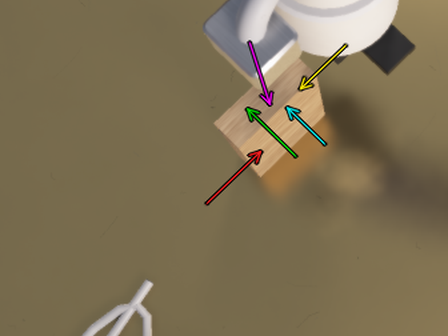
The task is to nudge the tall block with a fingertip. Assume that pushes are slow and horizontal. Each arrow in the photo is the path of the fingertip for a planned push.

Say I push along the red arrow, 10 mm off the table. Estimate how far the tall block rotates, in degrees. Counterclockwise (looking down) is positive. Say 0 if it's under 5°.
0
